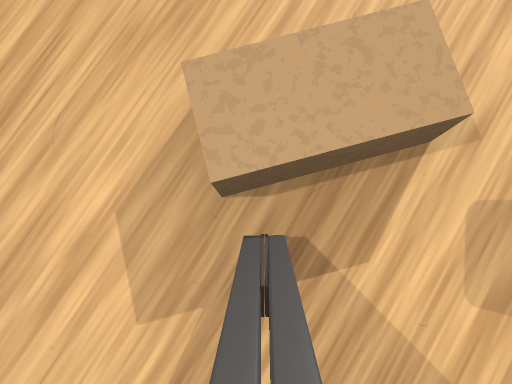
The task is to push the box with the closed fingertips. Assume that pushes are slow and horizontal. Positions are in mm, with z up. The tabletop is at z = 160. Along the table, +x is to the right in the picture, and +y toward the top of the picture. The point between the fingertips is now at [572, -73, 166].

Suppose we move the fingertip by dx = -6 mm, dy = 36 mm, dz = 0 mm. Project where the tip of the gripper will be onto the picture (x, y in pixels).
[246, 146]

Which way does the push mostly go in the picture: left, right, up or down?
up

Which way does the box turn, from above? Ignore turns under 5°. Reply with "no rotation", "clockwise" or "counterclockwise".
clockwise
